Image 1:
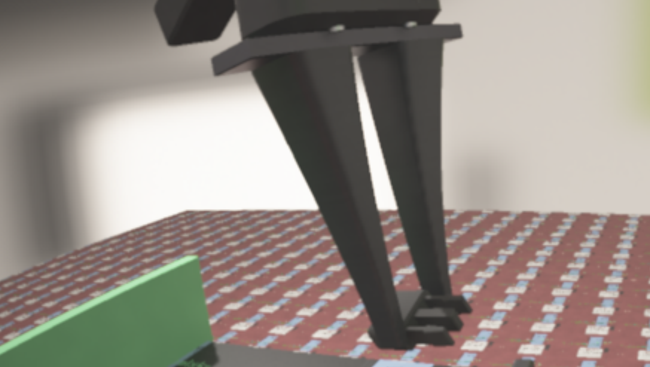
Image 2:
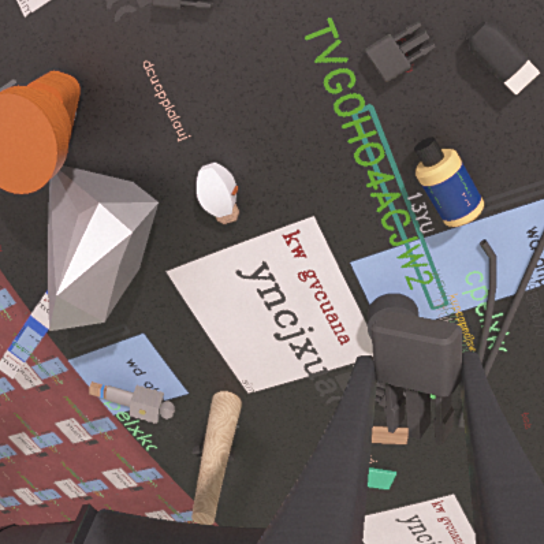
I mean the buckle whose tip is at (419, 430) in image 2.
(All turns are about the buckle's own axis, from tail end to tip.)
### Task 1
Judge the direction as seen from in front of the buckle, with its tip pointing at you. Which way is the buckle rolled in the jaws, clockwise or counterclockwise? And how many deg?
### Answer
Counterclockwise, 24 deg

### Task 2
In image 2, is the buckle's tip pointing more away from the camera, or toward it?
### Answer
Away

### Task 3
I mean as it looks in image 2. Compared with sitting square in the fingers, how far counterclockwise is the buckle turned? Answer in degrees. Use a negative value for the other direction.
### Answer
-24
